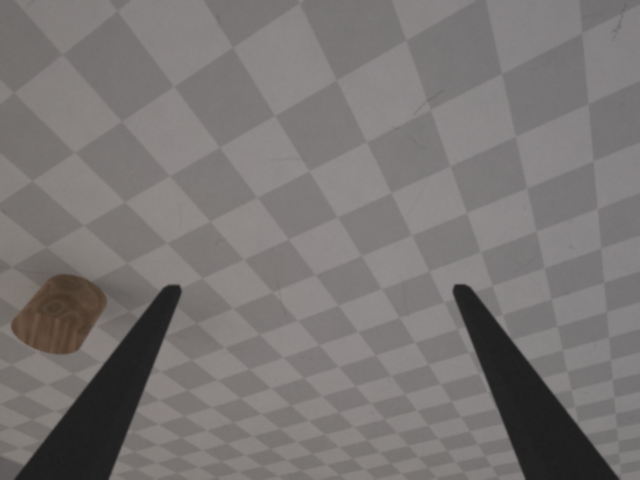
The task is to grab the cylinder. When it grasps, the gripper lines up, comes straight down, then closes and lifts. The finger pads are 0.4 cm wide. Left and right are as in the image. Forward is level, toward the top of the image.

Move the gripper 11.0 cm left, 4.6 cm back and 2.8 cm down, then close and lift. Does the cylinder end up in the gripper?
Yes.

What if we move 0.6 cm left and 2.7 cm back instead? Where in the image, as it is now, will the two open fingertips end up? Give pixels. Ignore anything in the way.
(181, 346) and (416, 345)

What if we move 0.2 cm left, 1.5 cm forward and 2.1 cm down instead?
(183, 206) and (435, 206)

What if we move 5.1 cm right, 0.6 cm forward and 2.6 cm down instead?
(351, 220) and (583, 220)
